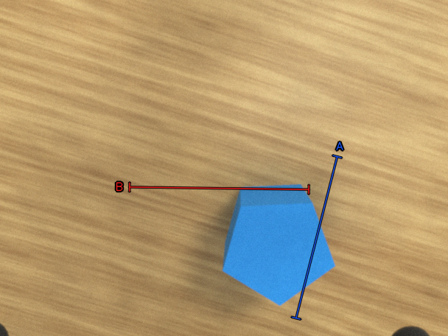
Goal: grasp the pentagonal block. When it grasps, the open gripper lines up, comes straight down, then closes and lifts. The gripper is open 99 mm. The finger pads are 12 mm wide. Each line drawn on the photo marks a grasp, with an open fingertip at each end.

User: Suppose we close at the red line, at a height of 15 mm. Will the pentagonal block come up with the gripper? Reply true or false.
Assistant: false
